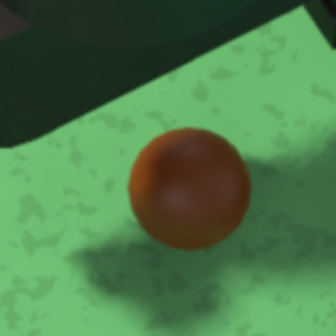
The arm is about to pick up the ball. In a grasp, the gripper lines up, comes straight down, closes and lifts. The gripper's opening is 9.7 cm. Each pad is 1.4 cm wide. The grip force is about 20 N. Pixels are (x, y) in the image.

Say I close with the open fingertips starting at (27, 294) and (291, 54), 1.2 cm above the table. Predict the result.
It's held firmly, and lifts cleanly.
